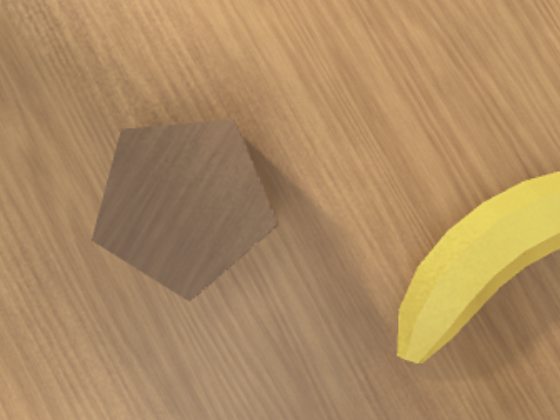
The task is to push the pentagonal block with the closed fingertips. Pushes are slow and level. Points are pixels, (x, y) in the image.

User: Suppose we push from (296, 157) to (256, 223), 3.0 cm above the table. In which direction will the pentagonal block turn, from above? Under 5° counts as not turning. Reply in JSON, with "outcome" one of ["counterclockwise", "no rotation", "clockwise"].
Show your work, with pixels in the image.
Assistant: In the image, it goes mostly down.
The center of mass is at (190, 204).
The push's line passes right of the center of mass.
Pushing down, right of the center of mass, turns it clockwise.
Answer: {"outcome": "clockwise"}
